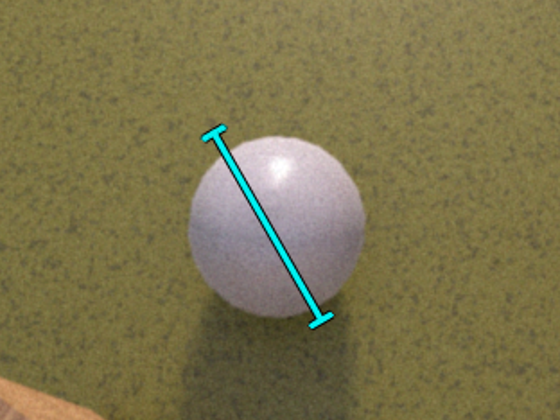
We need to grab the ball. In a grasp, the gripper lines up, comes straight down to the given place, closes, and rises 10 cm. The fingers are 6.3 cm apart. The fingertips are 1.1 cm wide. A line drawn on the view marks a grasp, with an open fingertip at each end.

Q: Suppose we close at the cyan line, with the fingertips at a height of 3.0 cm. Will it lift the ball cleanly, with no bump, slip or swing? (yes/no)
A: yes
